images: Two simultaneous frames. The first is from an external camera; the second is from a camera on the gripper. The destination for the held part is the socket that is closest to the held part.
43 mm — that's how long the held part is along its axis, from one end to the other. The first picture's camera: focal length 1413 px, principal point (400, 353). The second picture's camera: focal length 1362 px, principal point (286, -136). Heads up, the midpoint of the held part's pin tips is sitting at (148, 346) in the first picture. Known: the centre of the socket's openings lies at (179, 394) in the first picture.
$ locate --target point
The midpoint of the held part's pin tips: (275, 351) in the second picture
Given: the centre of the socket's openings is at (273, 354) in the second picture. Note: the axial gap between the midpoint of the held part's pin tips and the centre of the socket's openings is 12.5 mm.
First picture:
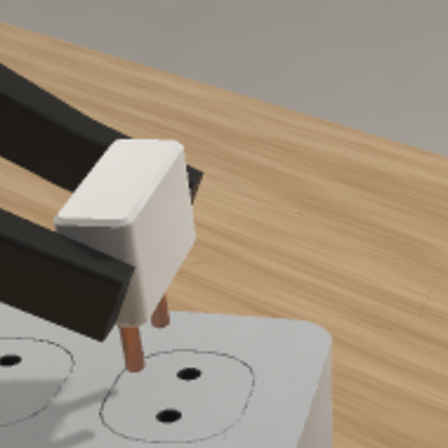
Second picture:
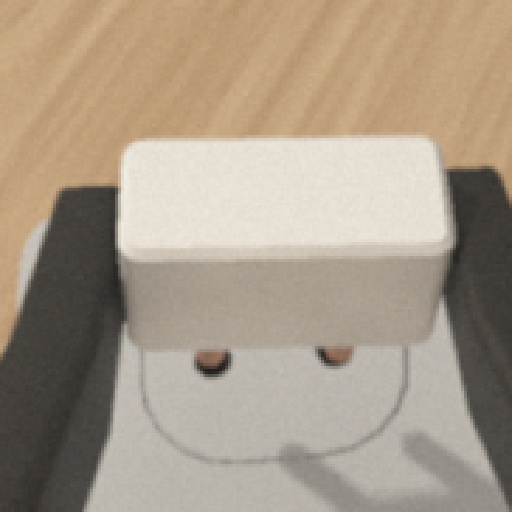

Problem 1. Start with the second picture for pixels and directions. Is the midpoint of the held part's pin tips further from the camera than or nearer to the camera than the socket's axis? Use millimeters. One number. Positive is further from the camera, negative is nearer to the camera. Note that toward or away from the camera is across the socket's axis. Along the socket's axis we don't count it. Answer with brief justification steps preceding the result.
The second picture: leading end at (275, 351), socket at (273, 354)
The first picture: leading end at (148, 346), socket at (179, 394)
Let g be the gap along the axis, d the offset away from the second picture's camera, and s the offset to the right in the second picture
s ≈ 0.2 mm
In the second picture it looks 0.4 mm out along the axis: 0.48 g + 0.88 d = 0.4
In the first picture it looks 11.6 mm out along the axis: 0.85 g - 0.16 d - 0.49 s = 11.6
Solving: g = 12.6 mm, d = -6.4 mm
Answer: -6.4
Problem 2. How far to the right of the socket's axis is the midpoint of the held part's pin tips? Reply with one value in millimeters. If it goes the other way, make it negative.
+0.2
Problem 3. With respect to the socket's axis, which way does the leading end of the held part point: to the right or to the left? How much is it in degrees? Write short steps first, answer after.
Leading end at (275, 351)
30 mm back along its center line: (282, 245)
If it were straight, that would be at (268, 235)
The difference has a component of 13.1 px to the right
At about 7.64 px/mm, that's 13.1 / 7.64 = 1.7 mm
Its rear end leans asin(1.7 / 30) = 3° that way, so its leading end points to the left
Answer: Left, 3 degrees
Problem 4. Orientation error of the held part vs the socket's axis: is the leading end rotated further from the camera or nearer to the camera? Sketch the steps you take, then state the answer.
If it were straight, the held part would be seen about 29° from end-on
It's seen about 26° from end-on
Its rear end leans 29 - 26 = 3° nearer to the camera, so its leading end points further from the camera
Answer: Further
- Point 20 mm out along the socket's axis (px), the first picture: (173, 319)
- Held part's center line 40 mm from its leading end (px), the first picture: (122, 189)
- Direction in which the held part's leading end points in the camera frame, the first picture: [0.05, 0.84, 0.54]
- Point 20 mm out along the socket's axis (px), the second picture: (269, 285)
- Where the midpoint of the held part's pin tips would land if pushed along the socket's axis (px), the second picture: (277, 393)
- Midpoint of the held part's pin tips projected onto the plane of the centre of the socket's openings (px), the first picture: (152, 392)
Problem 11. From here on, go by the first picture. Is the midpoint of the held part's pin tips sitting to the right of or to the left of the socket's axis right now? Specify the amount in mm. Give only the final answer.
Left, 6.1 mm
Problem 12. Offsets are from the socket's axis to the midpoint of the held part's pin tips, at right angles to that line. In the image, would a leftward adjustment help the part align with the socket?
No
